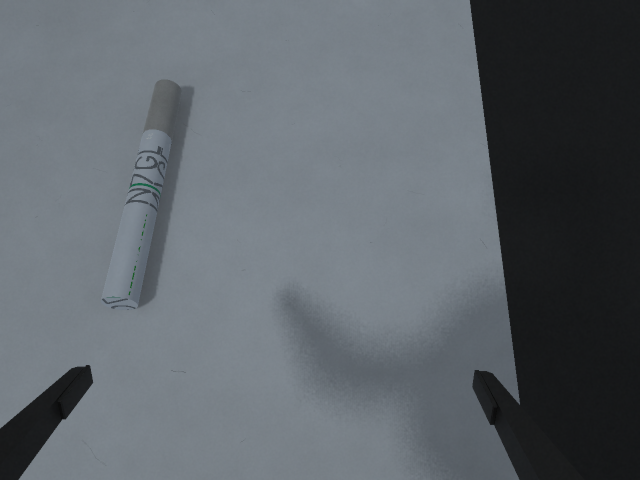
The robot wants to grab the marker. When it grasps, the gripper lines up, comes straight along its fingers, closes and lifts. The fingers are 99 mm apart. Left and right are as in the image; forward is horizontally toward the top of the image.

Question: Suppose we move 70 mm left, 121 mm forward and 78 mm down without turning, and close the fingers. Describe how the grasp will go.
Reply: It's held firmly, and lifts cleanly.
